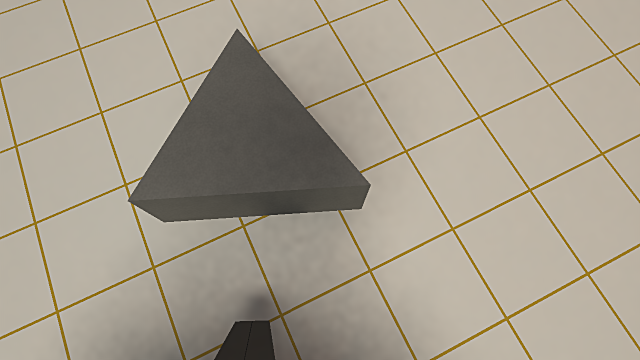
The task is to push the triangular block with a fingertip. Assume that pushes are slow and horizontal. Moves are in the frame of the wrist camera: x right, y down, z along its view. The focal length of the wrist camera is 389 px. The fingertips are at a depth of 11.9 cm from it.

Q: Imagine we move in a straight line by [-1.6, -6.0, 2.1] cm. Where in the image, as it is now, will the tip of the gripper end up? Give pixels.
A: [220, 144]

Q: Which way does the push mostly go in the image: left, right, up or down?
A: up

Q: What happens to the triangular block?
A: It slides, and turns clockwise by about 20° (seen from above).
